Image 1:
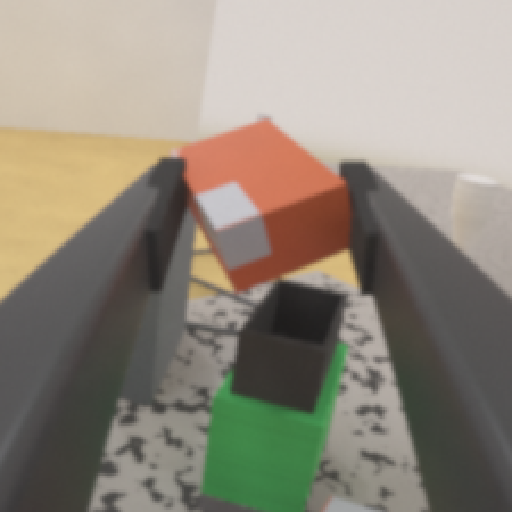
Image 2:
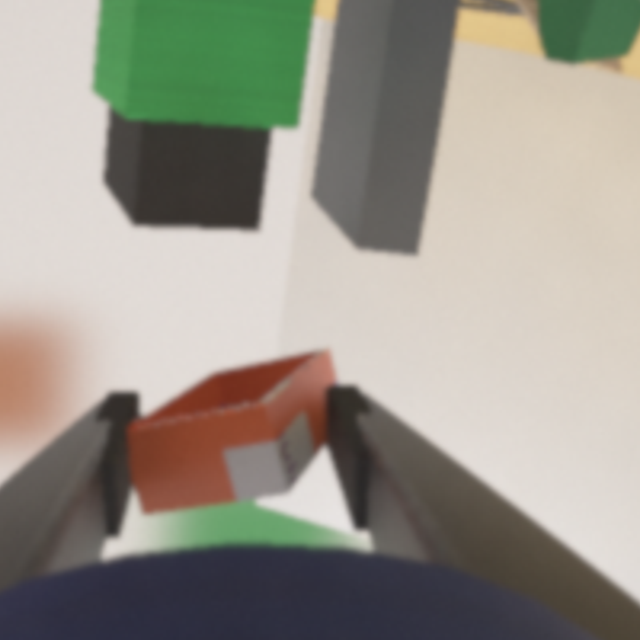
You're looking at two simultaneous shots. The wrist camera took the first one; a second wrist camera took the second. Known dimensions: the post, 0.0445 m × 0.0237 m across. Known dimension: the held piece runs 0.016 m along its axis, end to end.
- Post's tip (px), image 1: (299, 310)
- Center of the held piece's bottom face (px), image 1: (261, 222)
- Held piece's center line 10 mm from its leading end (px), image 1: (251, 187)
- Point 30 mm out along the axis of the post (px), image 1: (316, 212)
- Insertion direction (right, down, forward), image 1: [-0.15, 0.98, 0.16]
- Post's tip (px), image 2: (173, 203)
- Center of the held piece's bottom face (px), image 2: (234, 384)
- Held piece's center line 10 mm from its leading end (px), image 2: (247, 433)
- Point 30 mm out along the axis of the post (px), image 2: (161, 340)
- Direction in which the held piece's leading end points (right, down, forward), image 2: [-0.25, -0.94, -0.23]
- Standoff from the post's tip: 30.6 mm
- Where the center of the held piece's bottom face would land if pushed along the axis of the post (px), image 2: (252, 232)
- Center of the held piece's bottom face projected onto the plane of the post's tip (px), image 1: (244, 333)

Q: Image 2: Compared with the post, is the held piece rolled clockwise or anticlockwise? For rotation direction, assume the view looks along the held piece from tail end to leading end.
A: Anticlockwise

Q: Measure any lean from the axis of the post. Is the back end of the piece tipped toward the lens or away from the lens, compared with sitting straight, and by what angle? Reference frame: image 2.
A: Toward the lens, 14.9°

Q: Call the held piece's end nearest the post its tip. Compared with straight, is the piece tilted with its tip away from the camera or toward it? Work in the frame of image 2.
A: It's tilted with its tip away from the camera.

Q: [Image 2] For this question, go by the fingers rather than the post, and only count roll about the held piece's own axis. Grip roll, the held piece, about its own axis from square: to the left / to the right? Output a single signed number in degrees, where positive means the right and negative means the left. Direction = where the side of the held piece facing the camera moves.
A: -19.7

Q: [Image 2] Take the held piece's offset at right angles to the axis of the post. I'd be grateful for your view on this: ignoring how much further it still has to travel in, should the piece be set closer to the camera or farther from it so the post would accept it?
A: farther

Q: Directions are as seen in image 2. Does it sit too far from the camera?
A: No.

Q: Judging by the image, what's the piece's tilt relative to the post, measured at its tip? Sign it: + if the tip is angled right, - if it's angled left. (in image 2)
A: -20.6°

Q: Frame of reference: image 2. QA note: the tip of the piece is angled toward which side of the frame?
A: Left

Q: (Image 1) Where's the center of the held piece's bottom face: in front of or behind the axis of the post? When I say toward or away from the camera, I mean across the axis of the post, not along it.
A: In front

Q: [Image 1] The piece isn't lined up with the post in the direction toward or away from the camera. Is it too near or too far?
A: Too near
